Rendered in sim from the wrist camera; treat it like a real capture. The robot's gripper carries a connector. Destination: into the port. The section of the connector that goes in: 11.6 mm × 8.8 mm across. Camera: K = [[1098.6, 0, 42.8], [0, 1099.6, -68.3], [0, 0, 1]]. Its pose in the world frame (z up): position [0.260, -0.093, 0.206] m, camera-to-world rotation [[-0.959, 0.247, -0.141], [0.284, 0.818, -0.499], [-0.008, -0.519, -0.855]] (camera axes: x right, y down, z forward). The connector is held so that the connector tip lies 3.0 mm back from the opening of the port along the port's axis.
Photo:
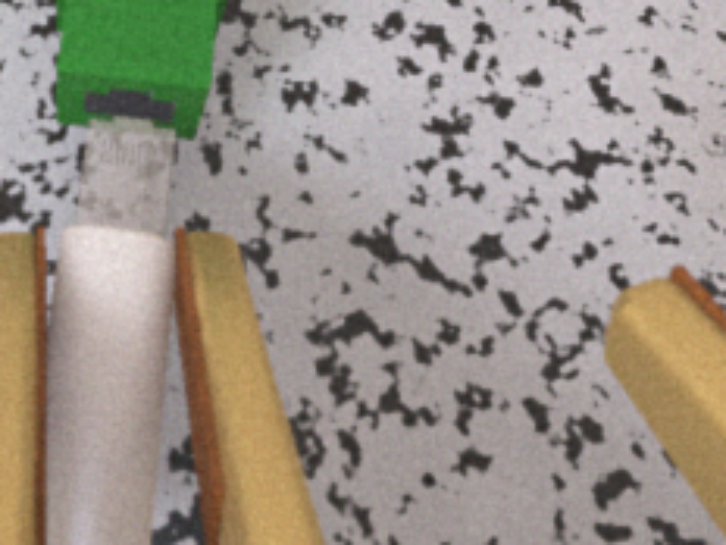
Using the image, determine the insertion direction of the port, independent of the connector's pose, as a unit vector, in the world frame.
[-0.41, -0.91, 0.00]

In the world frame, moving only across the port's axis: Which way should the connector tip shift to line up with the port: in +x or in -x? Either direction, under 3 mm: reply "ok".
ok

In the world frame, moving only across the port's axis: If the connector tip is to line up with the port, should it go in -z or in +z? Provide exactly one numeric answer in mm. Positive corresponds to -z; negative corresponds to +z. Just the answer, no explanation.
-1.1

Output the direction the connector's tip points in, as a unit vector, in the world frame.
[-0.42, -0.91, 0.01]

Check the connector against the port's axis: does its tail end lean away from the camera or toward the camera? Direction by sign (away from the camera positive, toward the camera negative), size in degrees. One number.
0.6
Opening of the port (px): (129, 107)
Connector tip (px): (131, 131)
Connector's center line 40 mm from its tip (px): (94, 450)
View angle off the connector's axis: 69.3°
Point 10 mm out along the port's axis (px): (122, 177)
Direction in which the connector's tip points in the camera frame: [0.15, -0.85, 0.50]
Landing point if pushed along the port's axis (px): (133, 111)
